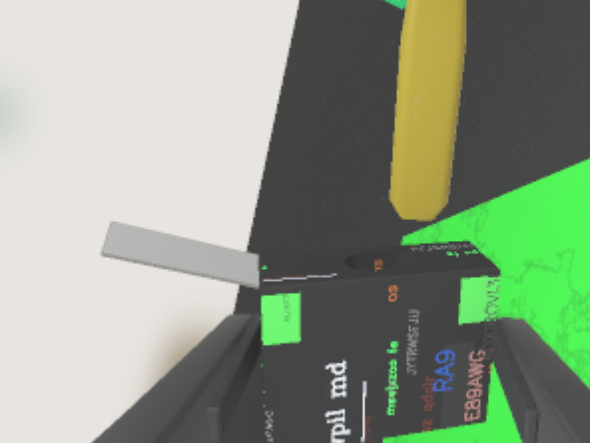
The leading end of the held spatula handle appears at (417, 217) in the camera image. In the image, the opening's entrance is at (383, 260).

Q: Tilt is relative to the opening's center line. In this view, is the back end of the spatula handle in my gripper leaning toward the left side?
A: No
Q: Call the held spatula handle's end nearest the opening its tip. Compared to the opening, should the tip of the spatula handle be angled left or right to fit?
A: Right.
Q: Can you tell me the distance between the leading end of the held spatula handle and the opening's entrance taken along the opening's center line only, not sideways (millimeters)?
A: 10.2
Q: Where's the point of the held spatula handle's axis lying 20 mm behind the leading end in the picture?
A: (425, 128)
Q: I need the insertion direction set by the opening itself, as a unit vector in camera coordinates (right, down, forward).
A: [-0.03, 0.96, 0.28]
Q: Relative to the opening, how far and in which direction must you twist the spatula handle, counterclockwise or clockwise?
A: Twist it 11° counterclockwise.
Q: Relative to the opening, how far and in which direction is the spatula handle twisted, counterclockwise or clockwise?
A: It's twisted 11° clockwise.
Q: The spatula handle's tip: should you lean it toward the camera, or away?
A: toward
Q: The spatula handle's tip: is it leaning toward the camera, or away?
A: away
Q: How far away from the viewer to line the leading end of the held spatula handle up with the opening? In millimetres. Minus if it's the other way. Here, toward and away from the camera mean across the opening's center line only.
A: -0.7
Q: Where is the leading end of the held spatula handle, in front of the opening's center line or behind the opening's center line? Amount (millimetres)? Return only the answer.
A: 0.7 mm behind
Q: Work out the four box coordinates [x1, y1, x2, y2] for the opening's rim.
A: [344, 250, 420, 270]
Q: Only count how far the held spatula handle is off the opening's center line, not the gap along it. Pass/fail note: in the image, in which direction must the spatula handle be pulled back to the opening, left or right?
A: Left
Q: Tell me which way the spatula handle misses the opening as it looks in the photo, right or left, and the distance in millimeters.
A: Right, 7.1 millimeters
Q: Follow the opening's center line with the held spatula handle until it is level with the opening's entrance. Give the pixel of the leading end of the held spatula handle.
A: (415, 260)
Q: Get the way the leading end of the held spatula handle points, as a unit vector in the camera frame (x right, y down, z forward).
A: [-0.06, 0.92, 0.38]
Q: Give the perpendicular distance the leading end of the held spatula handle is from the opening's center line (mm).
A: 7.2
